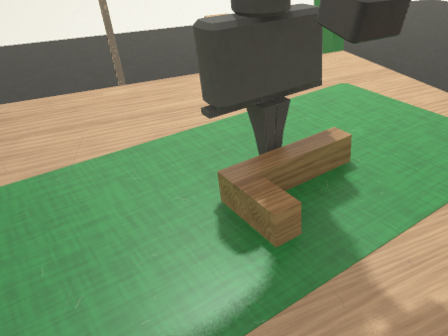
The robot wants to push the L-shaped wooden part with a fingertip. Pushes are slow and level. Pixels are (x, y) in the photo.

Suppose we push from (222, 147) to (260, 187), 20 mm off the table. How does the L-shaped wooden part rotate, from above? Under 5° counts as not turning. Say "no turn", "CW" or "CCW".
CCW
